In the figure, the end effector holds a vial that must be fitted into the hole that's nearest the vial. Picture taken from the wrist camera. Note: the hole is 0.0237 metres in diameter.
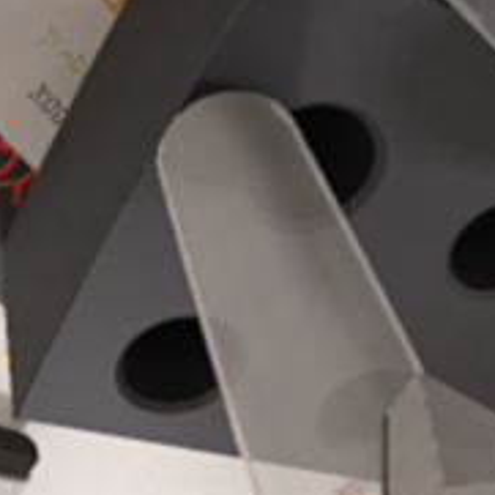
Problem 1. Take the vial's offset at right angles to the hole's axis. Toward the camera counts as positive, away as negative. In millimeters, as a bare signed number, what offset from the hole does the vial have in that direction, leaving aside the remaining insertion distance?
12.3

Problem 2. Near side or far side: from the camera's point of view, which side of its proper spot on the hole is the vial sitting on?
Near side

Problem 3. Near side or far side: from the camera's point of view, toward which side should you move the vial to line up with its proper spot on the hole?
Far side

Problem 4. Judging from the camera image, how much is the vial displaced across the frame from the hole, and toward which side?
11.6 mm toward the left
